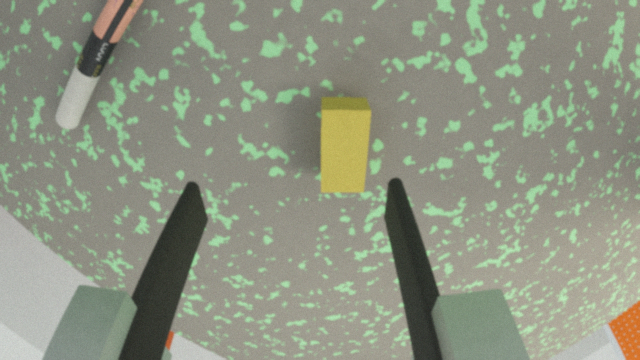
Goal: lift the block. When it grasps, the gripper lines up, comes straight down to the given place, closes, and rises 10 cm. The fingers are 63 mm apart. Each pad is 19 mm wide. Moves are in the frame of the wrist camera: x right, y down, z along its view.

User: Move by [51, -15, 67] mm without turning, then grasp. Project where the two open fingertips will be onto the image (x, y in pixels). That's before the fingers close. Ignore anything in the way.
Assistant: [340, 167] and [450, 165]

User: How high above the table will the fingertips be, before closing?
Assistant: 8 mm

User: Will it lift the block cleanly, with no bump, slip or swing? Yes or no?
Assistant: No

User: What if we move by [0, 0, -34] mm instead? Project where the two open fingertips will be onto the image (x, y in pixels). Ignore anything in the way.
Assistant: [159, 209] and [413, 207]

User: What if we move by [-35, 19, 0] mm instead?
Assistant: [124, 249] and [282, 255]
